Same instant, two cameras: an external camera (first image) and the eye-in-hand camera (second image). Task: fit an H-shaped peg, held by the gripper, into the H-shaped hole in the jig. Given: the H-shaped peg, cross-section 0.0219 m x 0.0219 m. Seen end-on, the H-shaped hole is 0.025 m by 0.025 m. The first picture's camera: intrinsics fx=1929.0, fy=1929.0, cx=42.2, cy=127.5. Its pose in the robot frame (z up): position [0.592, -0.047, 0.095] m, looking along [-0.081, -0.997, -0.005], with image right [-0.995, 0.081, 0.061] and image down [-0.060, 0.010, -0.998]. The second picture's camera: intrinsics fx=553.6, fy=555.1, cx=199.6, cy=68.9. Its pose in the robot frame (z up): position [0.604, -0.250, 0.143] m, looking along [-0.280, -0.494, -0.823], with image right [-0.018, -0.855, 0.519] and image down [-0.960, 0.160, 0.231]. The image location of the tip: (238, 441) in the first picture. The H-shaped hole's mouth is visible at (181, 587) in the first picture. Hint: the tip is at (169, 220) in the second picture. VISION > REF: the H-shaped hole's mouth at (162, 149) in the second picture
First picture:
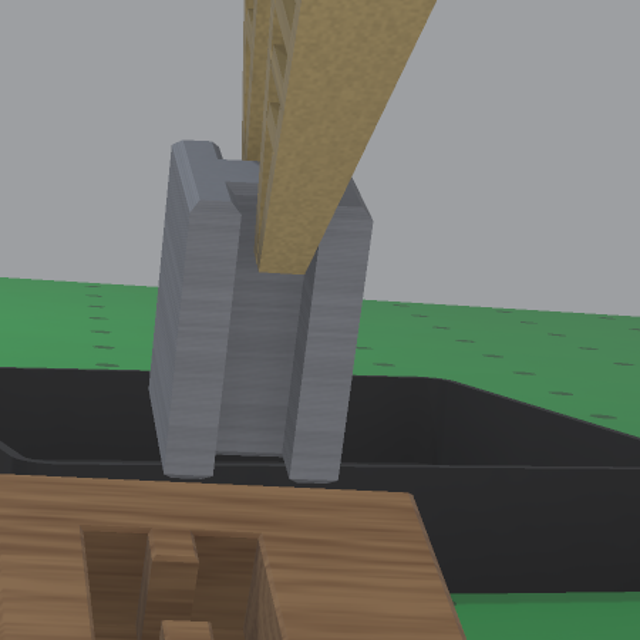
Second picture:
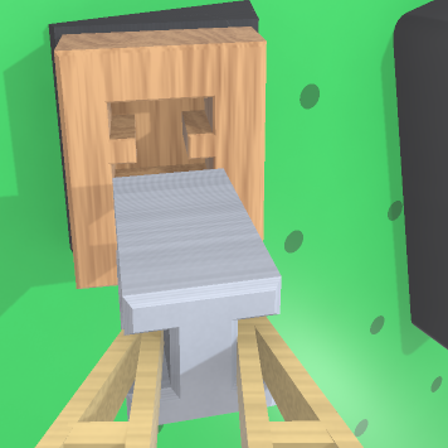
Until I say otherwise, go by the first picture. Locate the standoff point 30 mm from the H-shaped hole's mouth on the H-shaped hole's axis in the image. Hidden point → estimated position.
(208, 400)

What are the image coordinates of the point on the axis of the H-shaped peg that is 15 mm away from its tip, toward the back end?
(250, 338)

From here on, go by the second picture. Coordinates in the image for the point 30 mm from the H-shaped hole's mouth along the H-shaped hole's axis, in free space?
(170, 215)

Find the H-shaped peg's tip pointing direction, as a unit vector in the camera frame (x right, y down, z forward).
[-0.19, -0.25, 0.95]

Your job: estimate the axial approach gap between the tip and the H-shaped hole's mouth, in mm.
24.0

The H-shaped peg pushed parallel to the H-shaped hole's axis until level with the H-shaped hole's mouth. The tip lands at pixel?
(162, 167)

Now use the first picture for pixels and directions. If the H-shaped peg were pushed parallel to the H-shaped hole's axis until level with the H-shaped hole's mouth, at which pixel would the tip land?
(215, 589)

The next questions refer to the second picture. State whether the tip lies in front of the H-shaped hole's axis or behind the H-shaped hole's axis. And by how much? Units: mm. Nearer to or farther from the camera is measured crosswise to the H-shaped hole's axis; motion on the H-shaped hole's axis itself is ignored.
4.7 mm behind

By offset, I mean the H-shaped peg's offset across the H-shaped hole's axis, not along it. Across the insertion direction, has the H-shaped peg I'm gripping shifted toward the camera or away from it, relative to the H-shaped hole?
It has shifted away from the camera.

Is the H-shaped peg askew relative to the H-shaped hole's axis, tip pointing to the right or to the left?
left

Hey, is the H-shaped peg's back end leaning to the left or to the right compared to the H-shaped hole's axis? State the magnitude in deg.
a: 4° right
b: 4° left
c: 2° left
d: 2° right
a

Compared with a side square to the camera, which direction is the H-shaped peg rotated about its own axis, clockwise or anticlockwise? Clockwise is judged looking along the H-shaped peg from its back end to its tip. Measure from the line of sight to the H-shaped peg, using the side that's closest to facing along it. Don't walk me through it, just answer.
clockwise

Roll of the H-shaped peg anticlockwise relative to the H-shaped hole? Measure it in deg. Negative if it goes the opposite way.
-1

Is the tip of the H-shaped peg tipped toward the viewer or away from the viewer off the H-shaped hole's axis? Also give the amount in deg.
1° away

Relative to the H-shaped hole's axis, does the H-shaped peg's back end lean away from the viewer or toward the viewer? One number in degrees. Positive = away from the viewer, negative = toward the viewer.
-1

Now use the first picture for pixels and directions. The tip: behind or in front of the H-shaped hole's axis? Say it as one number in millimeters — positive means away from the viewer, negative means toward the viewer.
0.9
